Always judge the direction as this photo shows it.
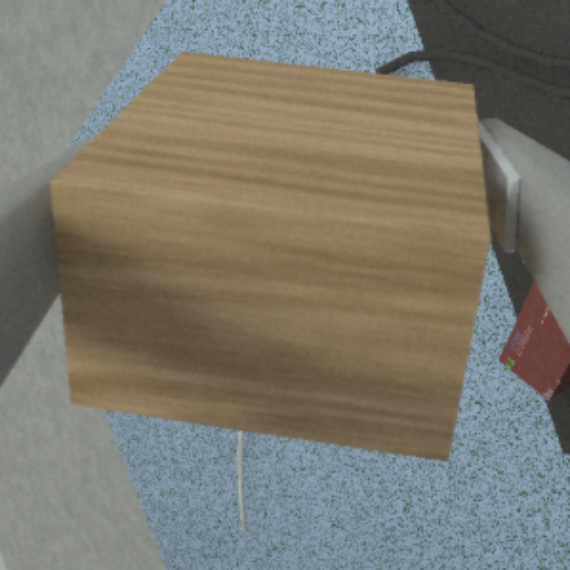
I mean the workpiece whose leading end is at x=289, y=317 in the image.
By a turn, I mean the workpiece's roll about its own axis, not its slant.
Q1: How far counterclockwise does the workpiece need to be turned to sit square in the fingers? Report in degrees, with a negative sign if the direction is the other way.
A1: 9
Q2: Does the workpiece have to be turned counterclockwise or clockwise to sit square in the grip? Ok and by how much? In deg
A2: Counterclockwise, 9°
